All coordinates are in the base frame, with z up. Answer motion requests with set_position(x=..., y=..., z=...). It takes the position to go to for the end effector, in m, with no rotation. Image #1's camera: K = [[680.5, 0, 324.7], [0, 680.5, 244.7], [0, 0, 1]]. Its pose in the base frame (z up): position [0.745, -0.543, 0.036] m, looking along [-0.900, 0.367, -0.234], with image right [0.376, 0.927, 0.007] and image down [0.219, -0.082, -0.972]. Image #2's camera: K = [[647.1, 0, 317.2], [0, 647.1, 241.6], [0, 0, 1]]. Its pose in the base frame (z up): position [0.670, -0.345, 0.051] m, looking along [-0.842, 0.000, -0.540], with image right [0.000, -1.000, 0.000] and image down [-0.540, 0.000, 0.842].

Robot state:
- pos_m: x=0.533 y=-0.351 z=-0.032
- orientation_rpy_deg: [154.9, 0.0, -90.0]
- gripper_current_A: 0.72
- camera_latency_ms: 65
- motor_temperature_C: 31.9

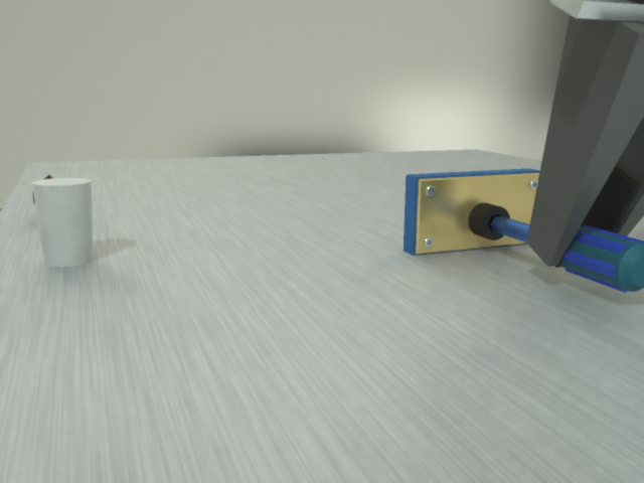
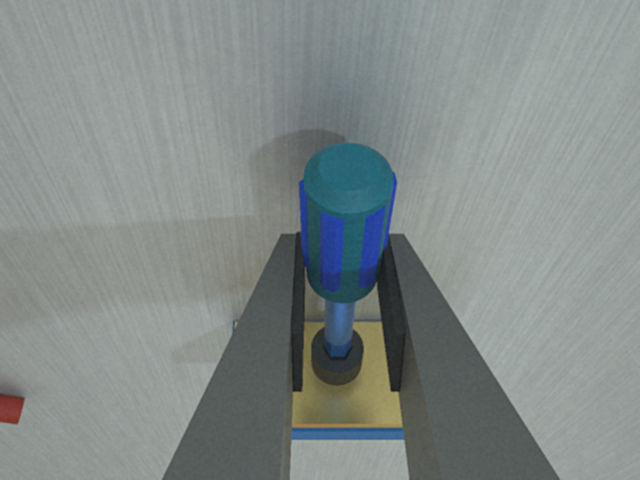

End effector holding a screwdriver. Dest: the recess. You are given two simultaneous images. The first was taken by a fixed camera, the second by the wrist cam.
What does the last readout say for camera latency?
65 ms

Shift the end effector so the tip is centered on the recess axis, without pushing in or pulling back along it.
set_position(x=0.533, y=-0.351, z=-0.032)
